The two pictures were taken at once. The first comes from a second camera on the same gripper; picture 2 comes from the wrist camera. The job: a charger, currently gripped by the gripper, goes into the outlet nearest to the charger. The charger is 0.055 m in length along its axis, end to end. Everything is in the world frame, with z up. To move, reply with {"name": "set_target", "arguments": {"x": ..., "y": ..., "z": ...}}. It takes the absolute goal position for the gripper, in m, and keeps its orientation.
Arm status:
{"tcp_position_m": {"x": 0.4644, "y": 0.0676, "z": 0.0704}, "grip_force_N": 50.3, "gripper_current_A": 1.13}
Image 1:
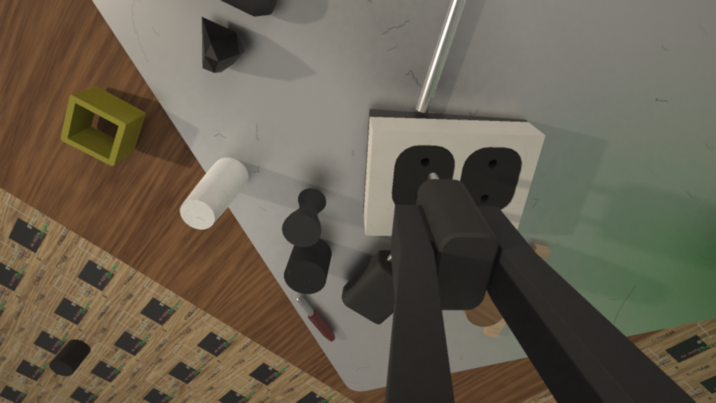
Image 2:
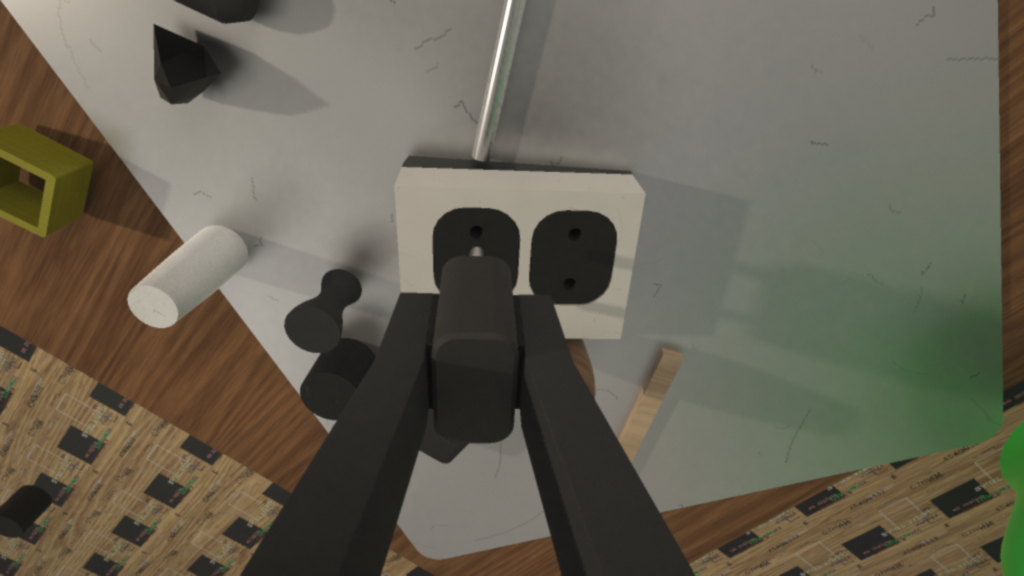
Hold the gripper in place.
{"name": "set_target", "arguments": {"x": 0.4644, "y": 0.0676, "z": 0.0704}}
